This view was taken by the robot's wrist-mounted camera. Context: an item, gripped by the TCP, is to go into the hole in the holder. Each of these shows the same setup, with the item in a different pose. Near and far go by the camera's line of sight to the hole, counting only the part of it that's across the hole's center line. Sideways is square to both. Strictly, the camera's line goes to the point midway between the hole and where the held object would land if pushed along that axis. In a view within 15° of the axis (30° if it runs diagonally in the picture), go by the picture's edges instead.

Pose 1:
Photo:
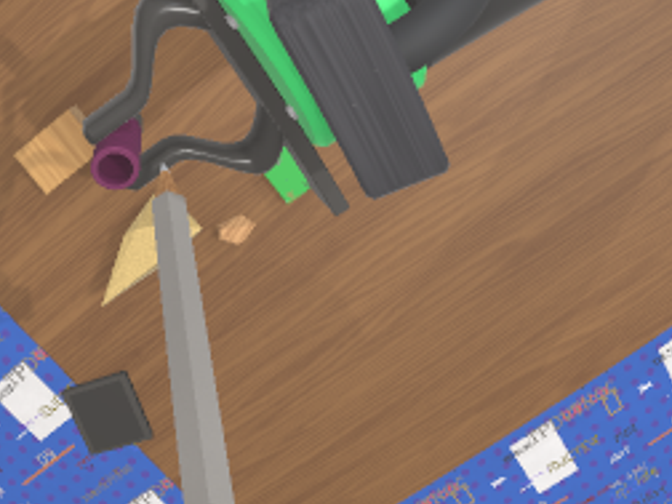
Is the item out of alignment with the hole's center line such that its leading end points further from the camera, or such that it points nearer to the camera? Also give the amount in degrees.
nearer, 4°

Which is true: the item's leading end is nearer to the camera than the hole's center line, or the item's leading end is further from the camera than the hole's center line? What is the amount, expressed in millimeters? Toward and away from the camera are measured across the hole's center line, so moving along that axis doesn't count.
nearer, 3 mm

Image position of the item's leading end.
[163, 165]

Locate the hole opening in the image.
[115, 169]

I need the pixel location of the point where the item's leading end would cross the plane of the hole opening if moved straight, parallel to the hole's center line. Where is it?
[163, 162]

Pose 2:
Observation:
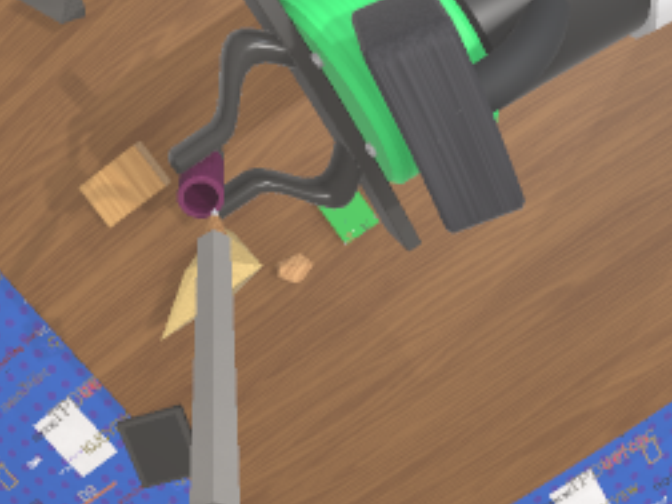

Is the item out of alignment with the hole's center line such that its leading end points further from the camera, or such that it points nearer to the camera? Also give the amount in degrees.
0°

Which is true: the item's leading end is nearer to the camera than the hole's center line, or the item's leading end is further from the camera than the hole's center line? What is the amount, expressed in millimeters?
further, 2 mm

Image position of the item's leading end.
[214, 210]

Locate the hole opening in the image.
[200, 198]

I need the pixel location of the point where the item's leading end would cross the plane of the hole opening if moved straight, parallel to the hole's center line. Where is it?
[214, 205]

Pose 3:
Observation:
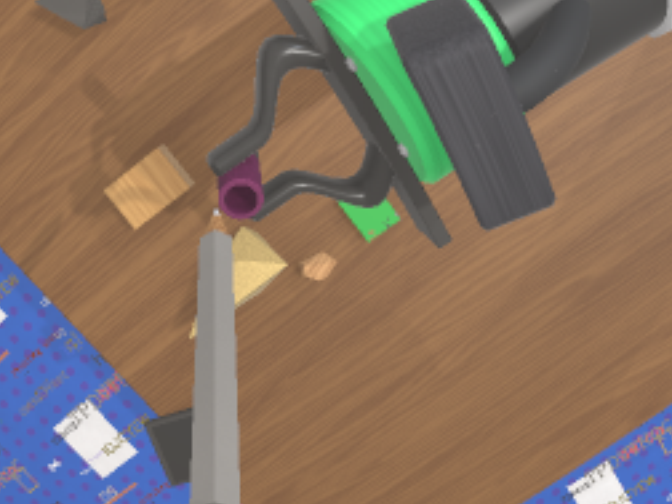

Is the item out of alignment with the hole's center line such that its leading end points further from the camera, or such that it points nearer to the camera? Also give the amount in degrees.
0°

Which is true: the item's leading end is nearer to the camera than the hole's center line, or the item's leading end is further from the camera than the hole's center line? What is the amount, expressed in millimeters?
nearer, 2 mm

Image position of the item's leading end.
[216, 210]

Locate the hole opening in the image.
[240, 199]

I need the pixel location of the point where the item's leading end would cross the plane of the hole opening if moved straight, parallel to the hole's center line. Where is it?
[216, 196]

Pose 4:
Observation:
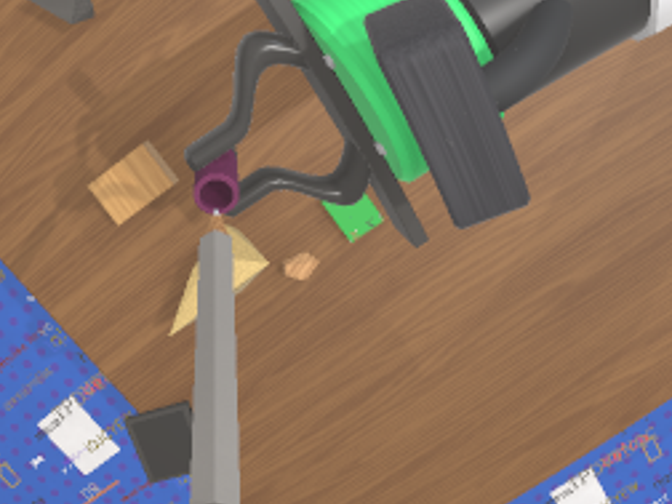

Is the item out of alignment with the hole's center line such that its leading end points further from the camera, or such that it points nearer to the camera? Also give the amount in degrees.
0°

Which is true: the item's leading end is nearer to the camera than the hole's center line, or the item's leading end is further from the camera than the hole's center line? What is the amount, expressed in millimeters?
0 mm

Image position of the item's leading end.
[216, 210]

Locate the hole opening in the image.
[216, 195]

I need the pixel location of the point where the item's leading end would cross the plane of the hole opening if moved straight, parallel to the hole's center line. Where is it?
[216, 195]

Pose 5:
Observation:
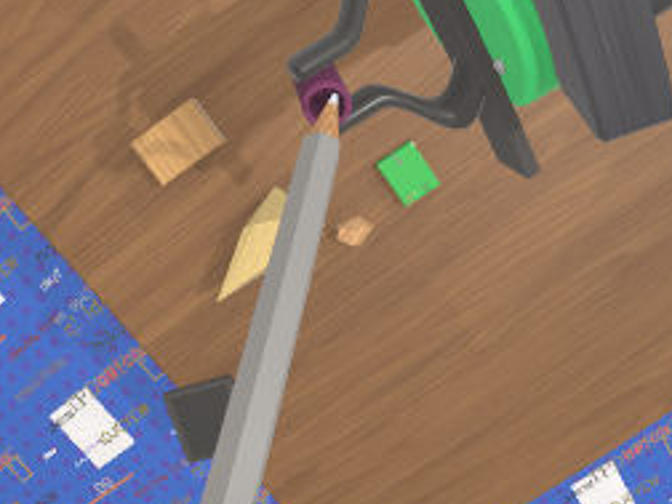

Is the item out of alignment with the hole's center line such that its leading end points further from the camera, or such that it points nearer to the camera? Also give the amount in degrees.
nearer, 12°

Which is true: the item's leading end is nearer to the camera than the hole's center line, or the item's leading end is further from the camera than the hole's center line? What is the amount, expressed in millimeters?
nearer, 6 mm

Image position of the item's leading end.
[334, 94]

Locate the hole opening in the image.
[327, 105]

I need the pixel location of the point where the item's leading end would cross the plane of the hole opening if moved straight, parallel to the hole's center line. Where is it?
[329, 82]

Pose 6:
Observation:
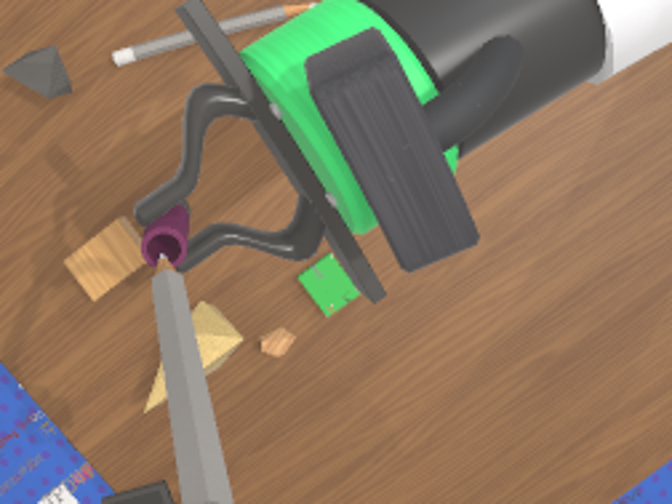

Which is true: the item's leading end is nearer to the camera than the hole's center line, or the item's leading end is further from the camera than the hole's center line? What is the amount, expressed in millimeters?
further, 2 mm

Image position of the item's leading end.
[162, 255]

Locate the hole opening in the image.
[163, 249]

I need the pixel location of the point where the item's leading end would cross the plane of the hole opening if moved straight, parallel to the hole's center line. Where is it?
[162, 254]

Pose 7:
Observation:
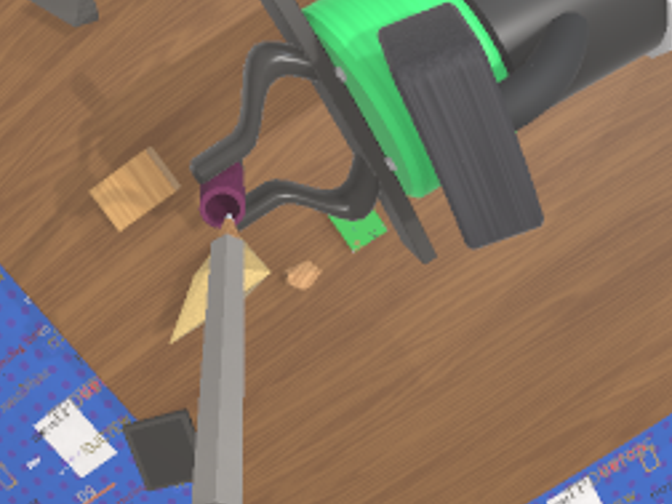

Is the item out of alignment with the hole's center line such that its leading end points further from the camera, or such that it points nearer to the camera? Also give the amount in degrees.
further, 1°

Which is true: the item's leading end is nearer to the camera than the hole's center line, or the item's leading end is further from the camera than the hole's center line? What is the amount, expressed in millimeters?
0 mm

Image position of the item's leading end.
[229, 215]

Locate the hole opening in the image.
[222, 209]

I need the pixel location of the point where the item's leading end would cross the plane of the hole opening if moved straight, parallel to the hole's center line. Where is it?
[228, 209]

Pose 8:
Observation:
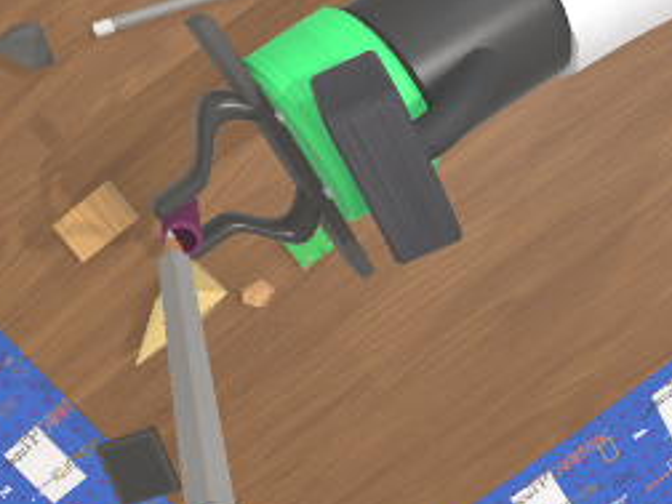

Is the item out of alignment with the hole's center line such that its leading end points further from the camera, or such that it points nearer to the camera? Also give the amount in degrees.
further, 2°

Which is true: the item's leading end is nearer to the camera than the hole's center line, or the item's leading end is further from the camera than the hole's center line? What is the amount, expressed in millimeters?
nearer, 17 mm

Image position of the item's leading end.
[169, 232]

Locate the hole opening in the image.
[181, 241]

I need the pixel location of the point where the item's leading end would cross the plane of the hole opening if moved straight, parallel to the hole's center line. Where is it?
[168, 197]
